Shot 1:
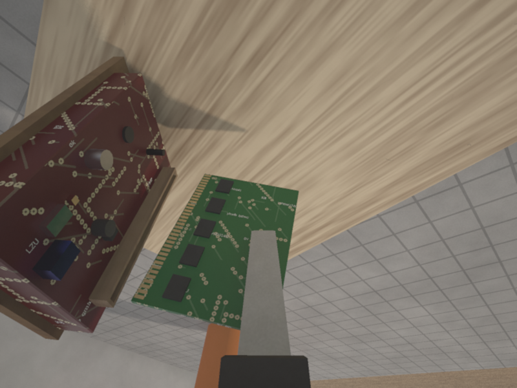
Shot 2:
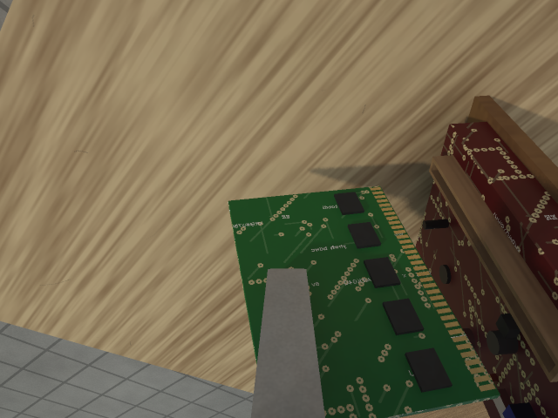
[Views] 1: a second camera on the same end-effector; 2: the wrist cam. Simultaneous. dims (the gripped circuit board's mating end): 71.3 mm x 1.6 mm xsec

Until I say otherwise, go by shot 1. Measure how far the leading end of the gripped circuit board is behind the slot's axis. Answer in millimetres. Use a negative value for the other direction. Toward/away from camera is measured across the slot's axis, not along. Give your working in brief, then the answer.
Shot 1: leading end at (175, 224), slot at (150, 223)
Shot 2: leading end at (427, 269), slot at (478, 244)
Let g be the gap along the axis, d the offset away from shot 1's camera, and s the offset downward in shot 1
s ≈ -0.6 mm
In shot 1 it looks 10.4 mm out along the axis: 0.9 g + 0.44 d = 10.4
In shot 2 it looks 5.7 mm across the axis (down is positive): -0.98 d + 0.19 s = 5.7
Solving: g = 14.5 mm, d = -5.9 mm
So: -5.9
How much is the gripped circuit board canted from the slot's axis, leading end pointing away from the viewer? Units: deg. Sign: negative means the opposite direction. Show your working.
If it were straight, the gripped circuit board would be seen about 69° from end-on
It's seen about 67° from end-on
Its rear end leans 69 - 67 = 2° toward the viewer, so its leading end points away from the viewer
So: +2
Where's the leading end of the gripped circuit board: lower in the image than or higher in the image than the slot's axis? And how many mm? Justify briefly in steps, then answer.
Leading end at (175, 224), slot at (150, 223)
Gap along the axis ≈ 14.5 mm
Pushed straight in, it lands at (144, 222)
Its miss has a component of 1.2 px toward the top of the picture
Scale that way ≈ 2.22 px/mm
Offset = 1.2 / 2.22 = 0.5 mm
So: 0.5 mm higher
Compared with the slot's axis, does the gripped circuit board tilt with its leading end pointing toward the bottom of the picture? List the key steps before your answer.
Leading end at (175, 224)
50 mm back along its center line: (288, 248)
If it were straight, that would be at (289, 233)
The difference has a component of 15.1 px toward the bottom of the picture
At about 2.41 px/mm, that's 15.1 / 2.41 = 6.3 mm
Its rear end leans asin(6.3 / 50) = 7° that way, so its leading end points toward the top of the picture
So: no
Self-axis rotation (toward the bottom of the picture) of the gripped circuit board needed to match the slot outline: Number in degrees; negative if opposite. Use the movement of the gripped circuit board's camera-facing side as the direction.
+1
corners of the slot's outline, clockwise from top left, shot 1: (175, 171), (176, 175), (113, 302), (110, 298)
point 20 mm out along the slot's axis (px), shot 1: (192, 227)
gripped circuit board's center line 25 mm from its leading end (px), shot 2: (340, 281)
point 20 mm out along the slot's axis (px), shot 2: (407, 250)
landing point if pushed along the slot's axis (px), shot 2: (478, 265)
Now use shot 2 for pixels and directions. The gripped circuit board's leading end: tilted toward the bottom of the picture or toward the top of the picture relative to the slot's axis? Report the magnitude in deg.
3° up
